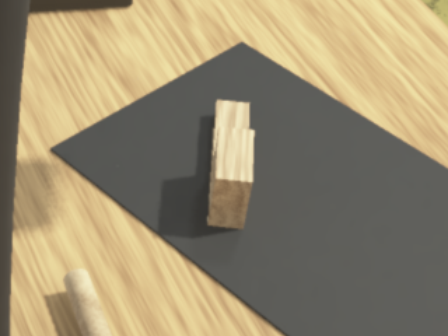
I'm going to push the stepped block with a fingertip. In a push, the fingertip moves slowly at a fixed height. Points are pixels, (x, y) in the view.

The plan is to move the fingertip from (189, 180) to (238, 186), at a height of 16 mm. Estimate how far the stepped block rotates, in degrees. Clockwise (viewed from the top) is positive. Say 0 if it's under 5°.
-20
